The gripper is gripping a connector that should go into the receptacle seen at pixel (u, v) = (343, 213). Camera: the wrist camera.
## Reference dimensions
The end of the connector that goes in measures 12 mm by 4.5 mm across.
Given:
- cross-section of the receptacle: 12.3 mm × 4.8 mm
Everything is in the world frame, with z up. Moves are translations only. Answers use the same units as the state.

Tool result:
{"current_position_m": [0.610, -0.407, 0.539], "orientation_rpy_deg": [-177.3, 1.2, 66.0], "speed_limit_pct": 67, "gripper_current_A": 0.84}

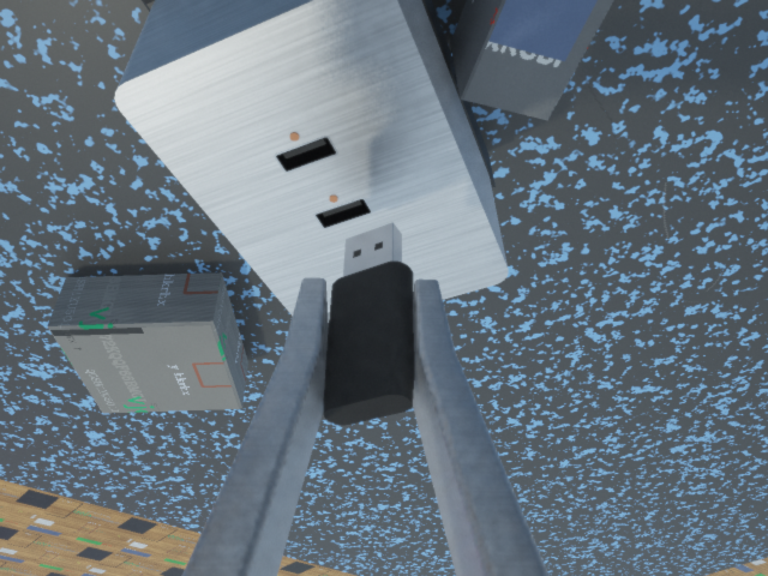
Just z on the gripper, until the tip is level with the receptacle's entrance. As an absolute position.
[0.610, -0.407, 0.529]

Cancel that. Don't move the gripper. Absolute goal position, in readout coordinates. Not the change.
[0.610, -0.407, 0.539]
